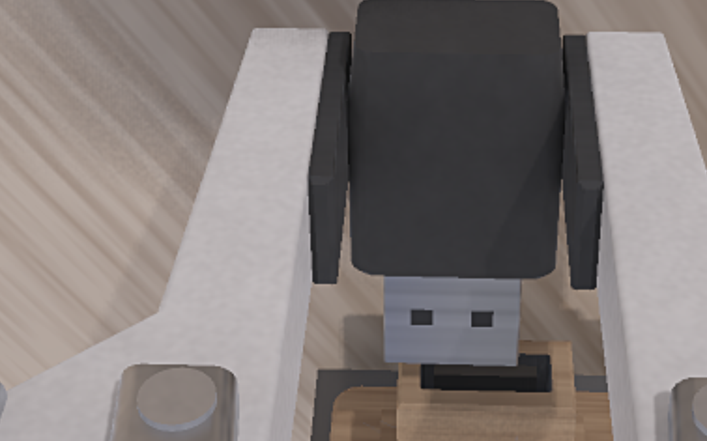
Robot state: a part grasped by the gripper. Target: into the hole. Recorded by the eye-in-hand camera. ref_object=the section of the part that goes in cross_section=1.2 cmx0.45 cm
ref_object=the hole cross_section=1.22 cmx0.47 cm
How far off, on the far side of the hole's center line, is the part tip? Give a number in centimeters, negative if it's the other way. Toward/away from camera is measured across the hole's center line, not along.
-0.14
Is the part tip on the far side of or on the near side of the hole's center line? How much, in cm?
0.14 cm to the near side
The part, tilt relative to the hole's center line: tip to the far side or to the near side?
Near side
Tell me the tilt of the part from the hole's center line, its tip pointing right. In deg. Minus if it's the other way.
0.0
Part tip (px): [451, 348]
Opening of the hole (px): [485, 371]
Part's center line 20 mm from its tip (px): [454, 171]
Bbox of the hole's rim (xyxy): [419, 351, 553, 392]
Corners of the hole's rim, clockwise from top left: [420, 351], [550, 354], [553, 392], [419, 389]
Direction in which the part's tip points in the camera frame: [0.01, 0.85, 0.52]
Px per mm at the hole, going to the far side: 8.2
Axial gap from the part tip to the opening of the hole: 0.44 cm
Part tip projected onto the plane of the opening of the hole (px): [450, 381]
